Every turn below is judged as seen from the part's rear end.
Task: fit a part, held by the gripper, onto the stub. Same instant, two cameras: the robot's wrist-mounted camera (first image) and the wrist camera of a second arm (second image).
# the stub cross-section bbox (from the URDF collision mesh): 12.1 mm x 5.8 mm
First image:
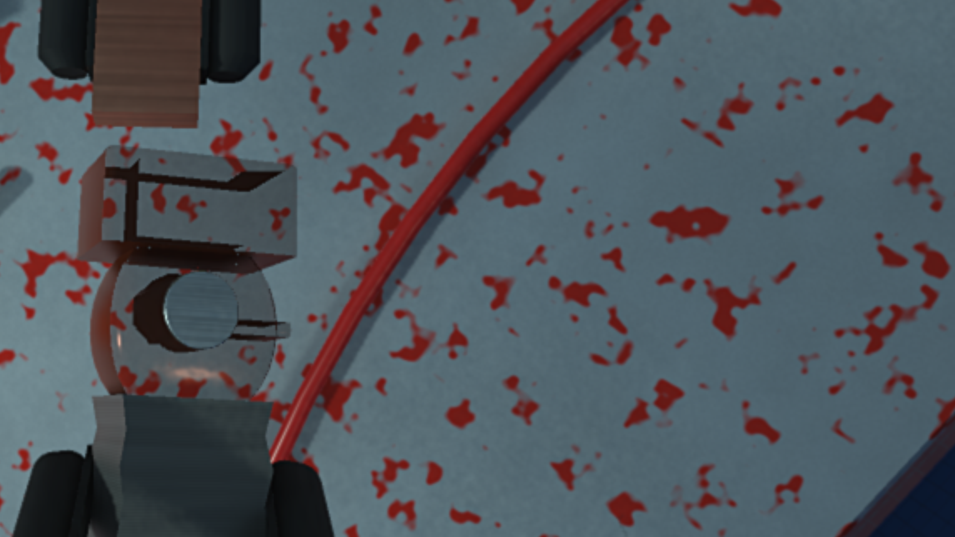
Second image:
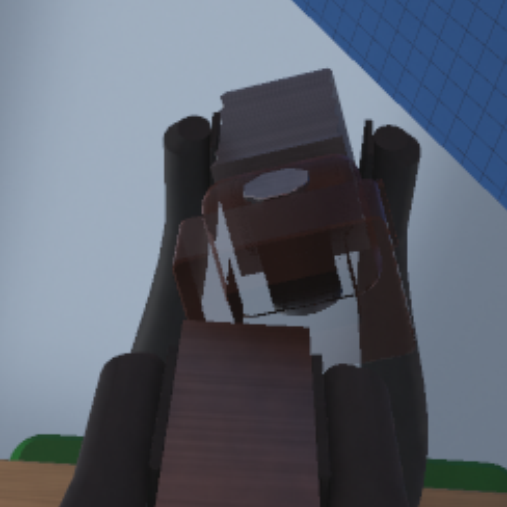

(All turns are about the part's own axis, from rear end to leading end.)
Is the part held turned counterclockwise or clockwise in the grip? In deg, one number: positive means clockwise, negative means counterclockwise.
+17
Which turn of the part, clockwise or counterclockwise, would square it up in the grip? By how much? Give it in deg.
counterclockwise, 17°
